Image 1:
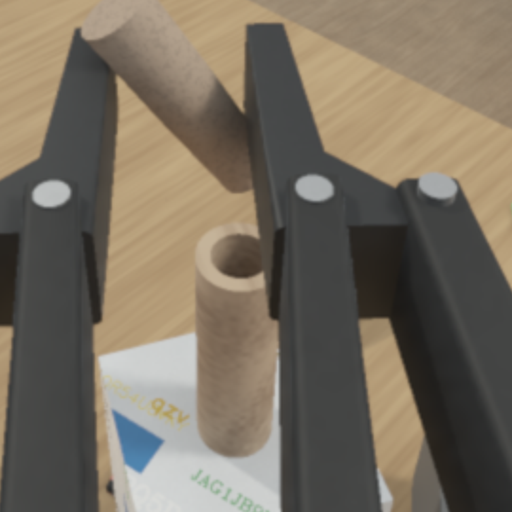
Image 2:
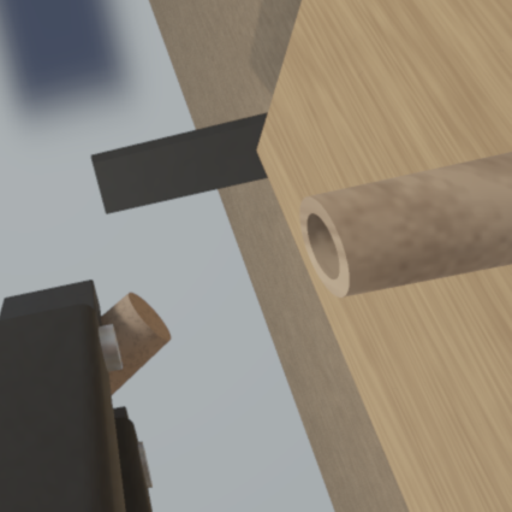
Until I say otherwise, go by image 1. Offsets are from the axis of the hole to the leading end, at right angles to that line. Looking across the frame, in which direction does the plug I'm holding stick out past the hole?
To the right.

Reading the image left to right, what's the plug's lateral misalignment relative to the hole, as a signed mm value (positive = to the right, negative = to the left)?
+1.0 mm

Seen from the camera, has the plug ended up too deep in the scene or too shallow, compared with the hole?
Too shallow

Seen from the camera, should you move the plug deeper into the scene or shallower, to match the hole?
Deeper

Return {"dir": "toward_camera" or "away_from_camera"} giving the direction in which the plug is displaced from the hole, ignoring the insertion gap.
{"dir": "toward_camera"}

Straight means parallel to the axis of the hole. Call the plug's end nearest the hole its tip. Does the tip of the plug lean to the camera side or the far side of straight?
It leans to the far side, by 4°.

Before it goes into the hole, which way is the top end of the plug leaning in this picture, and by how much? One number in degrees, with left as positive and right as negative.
33°

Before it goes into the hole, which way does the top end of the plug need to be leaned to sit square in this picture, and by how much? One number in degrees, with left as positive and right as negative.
-33°

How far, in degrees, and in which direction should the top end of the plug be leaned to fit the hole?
33° to the right
